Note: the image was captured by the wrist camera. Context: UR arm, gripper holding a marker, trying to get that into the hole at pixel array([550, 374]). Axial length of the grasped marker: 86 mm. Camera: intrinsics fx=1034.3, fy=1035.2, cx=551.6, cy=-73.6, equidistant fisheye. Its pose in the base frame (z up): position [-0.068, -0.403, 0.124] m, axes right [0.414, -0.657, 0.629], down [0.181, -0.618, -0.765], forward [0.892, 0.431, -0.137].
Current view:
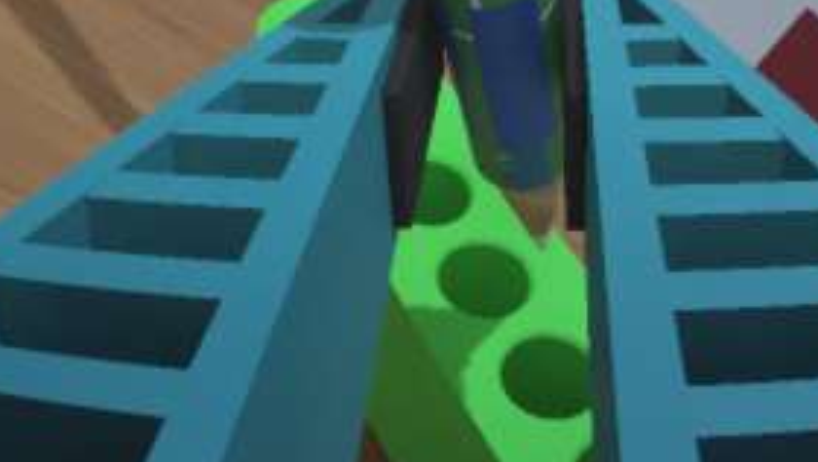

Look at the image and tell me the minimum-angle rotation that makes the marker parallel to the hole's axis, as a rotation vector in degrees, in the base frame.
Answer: [6, 18, 1]

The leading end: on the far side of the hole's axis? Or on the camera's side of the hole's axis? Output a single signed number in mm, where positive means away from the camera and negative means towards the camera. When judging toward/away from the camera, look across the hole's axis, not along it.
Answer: 13

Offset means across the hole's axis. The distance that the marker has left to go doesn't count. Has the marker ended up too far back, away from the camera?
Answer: Yes

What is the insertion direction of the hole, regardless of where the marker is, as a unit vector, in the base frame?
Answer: [0.54, -0.15, -0.83]

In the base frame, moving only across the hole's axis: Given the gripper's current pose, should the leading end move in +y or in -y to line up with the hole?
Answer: -y

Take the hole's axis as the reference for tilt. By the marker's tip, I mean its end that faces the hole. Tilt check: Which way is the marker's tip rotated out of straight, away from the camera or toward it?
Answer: The tip is rotated 13° away from the camera.

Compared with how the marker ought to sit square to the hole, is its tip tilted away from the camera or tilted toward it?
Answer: Away from the camera

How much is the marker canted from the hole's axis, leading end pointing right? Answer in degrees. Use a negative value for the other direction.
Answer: 14

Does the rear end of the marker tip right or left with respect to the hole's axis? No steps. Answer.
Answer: left

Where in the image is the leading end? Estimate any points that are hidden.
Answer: (543, 247)

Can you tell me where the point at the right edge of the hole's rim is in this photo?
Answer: (598, 390)

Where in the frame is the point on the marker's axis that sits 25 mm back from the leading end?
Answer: (523, 147)

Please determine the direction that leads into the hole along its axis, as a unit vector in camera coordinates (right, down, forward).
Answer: [-0.20, 0.83, 0.53]

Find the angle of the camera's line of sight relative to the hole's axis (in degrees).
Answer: 34

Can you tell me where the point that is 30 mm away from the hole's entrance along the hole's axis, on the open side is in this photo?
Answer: (598, 248)

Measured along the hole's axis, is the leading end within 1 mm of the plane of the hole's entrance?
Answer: no

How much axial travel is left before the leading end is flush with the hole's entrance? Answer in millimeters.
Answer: 11 mm

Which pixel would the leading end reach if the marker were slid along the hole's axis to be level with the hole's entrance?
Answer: (528, 293)

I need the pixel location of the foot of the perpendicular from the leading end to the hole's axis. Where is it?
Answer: (567, 331)

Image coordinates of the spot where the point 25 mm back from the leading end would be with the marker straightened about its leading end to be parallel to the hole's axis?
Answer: (579, 127)
